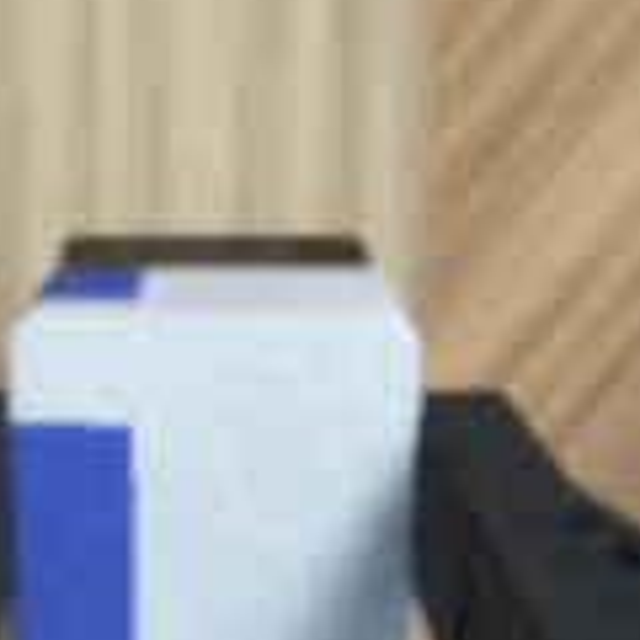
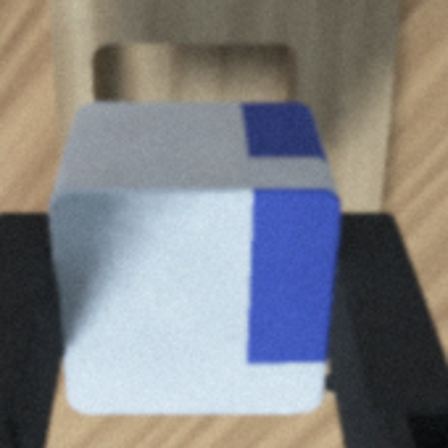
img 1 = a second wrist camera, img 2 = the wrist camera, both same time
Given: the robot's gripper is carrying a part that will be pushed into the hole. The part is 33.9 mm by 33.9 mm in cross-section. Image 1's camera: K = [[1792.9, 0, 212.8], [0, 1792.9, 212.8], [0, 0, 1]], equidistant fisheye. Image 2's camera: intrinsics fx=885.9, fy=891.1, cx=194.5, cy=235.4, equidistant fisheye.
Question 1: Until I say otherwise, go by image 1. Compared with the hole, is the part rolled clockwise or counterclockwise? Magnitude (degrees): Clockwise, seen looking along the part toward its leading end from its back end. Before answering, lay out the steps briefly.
Across its leading end, its midline runs from (46, 438) to (382, 439)
Matched to the hole, that would run from (46, 438) to (382, 439)
So it's rolled about 0°
So: 0°
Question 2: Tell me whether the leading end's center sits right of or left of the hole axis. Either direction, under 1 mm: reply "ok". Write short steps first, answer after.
Leading end at (214, 439), hole at (213, 387)
Gap along the axis ≈ 24.4 mm
Pushed straight in, it lands at (214, 386)
Its miss has a component of 1.0 px right
Scale that way ≈ 9.0 px/mm
Offset = 1.0 / 9.0 = 0.1 mm
So: ok
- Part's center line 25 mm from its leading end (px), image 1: (212, 511)
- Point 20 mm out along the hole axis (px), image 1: (213, 430)
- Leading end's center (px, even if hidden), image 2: (194, 207)
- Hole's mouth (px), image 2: (194, 139)
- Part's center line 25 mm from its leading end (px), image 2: (195, 305)
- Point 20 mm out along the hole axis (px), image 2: (194, 193)
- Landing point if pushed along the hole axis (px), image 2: (194, 139)
